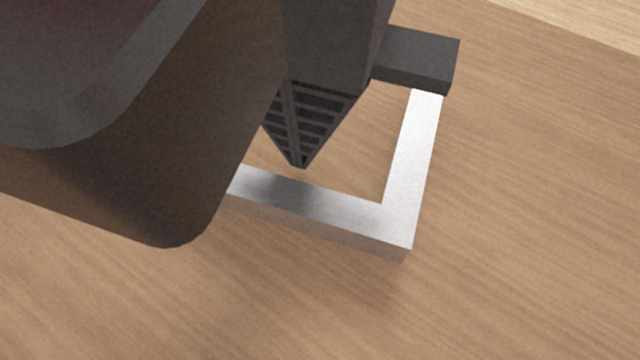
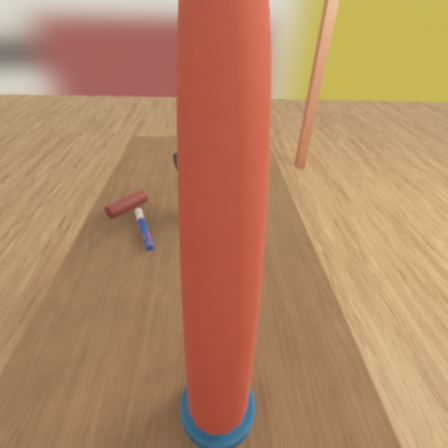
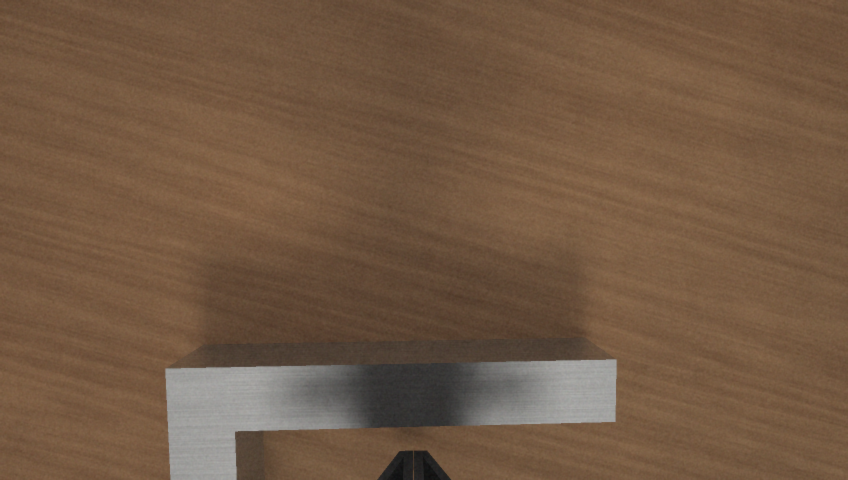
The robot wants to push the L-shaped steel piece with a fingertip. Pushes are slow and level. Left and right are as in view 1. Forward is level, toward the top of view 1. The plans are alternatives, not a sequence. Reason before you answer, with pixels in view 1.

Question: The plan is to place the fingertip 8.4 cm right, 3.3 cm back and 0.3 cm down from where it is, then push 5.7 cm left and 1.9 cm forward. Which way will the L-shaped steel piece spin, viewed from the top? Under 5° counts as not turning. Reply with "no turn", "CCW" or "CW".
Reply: Center of mass: [346, 178]
Path: [474, 222] to [355, 187]
Looking along the push, its line passes 0.1 cm left of the center of mass.
That leaves almost no lever to turn it.
Answer: no turn

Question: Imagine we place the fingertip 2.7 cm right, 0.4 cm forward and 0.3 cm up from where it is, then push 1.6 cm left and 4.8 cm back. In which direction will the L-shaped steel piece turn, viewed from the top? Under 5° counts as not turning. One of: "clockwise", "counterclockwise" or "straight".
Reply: Center of mass: [346, 178]
Path: [354, 151] to [324, 238]
Looking along the push, its line passes 0.1 cm right of the center of mass.
That leaves almost no lever to turn it.
Answer: straight

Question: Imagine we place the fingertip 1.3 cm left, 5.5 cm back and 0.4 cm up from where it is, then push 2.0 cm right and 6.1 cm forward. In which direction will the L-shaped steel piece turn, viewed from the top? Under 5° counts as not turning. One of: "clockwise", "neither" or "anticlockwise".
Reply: Center of mass: [346, 178]
Path: [267, 259] to [315, 144]
Looking along the push, its line passes 2.1 cm left of the center of mass.
Pushing on the left turns it clockwise.
Answer: clockwise
